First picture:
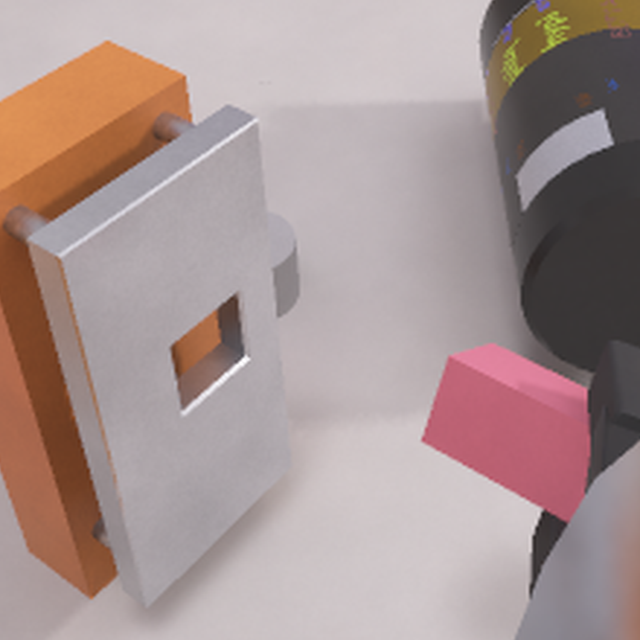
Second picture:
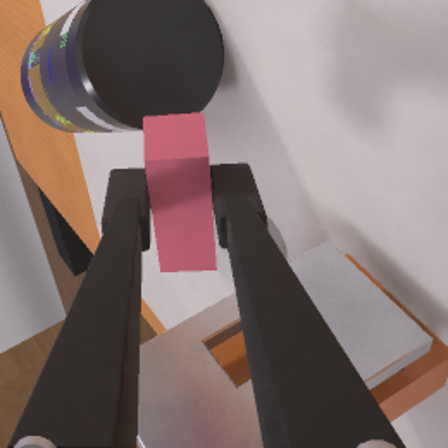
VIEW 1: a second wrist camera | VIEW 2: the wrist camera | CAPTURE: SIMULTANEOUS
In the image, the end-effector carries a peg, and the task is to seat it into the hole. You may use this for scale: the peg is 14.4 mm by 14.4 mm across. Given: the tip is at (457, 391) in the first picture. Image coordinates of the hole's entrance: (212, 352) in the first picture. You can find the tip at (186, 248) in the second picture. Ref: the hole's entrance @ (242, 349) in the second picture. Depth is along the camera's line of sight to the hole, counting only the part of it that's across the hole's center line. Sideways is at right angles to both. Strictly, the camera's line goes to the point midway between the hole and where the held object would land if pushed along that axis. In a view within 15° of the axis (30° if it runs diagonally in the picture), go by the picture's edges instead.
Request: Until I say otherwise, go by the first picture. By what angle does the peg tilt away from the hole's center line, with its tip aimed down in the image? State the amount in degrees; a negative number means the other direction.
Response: +1
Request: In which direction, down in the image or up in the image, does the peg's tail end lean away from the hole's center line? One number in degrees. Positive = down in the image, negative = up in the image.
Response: -1
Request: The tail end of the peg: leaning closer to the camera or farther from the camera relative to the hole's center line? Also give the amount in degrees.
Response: closer, 1°
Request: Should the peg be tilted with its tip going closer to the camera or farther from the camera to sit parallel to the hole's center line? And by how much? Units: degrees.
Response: closer, 1°
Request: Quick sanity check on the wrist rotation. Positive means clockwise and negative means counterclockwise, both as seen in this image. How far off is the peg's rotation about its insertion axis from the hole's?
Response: 31°
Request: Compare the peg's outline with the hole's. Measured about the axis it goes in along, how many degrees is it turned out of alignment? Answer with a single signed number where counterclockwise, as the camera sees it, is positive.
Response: -31 degrees
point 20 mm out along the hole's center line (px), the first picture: (300, 404)
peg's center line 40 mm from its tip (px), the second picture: (175, 142)
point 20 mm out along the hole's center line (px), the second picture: (242, 310)
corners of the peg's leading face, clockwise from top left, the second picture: (158, 227), (211, 225), (216, 270), (160, 272)
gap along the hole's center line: 44.6 mm
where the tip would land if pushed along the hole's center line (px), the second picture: (193, 340)
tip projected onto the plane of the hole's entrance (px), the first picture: (245, 276)
